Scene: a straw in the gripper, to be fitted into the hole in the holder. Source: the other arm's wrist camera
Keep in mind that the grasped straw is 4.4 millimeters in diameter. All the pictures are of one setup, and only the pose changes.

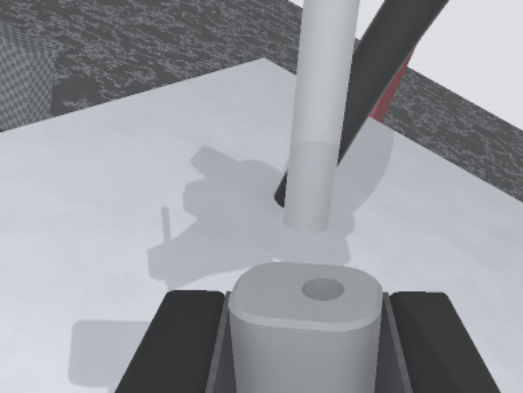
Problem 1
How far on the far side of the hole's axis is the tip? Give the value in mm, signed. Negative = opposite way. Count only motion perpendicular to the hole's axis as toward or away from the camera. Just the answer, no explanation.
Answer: -6.6
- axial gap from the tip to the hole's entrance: 11.3 mm

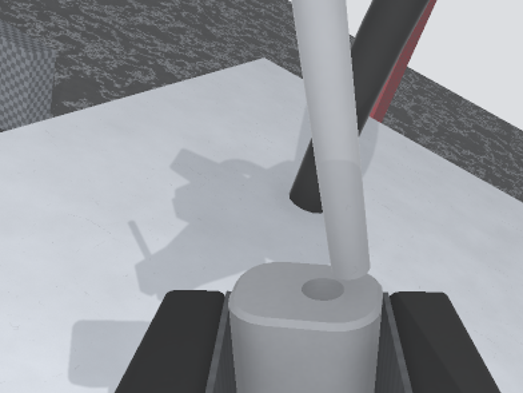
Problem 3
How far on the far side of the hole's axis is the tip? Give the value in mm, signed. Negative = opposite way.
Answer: -0.1
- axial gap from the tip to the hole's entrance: 2.9 mm

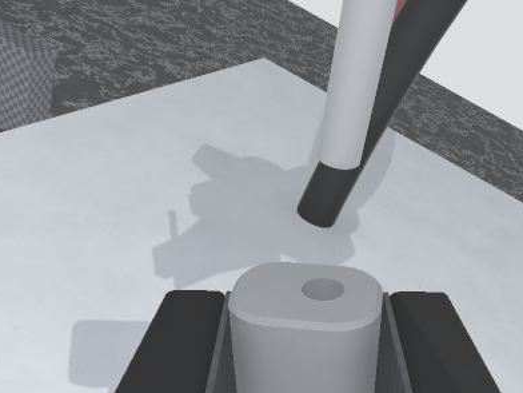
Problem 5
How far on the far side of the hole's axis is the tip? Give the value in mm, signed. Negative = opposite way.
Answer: -0.7
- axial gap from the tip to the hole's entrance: 15.4 mm

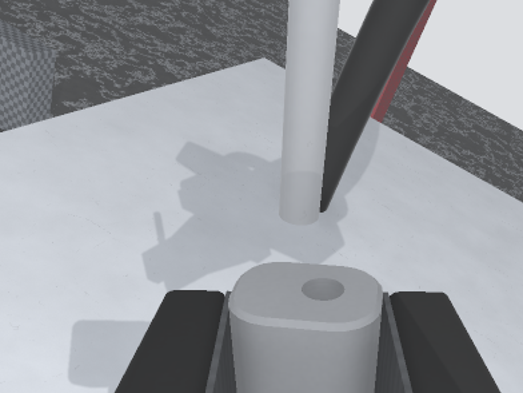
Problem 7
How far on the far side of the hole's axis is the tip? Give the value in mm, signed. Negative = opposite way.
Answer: 1.7
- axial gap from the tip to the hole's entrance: 8.4 mm

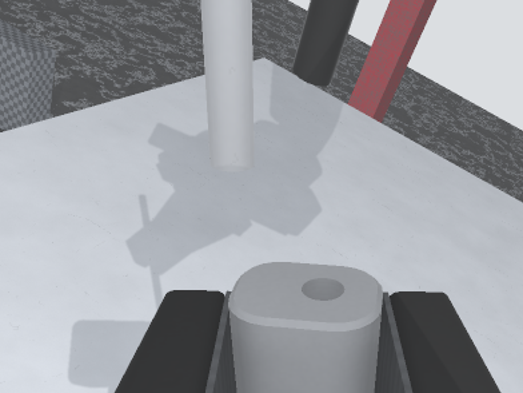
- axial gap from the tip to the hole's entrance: 14.7 mm

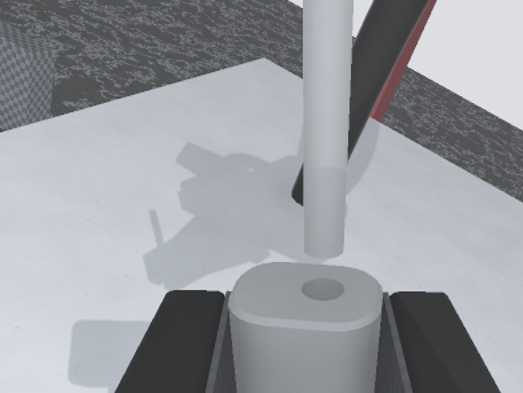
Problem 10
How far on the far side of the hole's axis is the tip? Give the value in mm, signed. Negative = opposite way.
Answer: 0.0
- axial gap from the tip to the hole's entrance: 5.1 mm

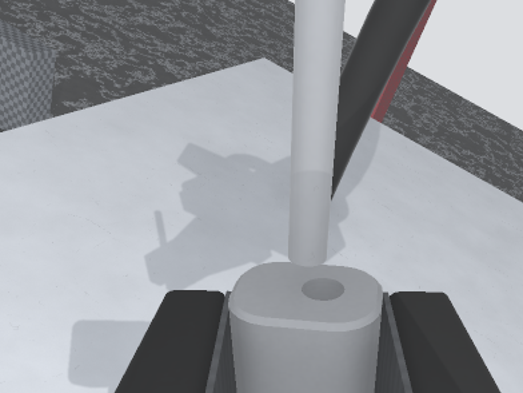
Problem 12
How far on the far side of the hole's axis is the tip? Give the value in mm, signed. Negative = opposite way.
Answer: 1.0
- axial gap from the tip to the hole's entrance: 3.6 mm

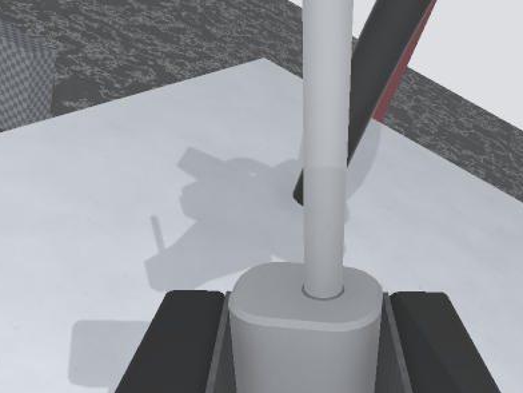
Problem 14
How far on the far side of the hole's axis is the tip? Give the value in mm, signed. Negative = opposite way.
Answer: 0.0
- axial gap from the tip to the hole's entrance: 0.2 mm
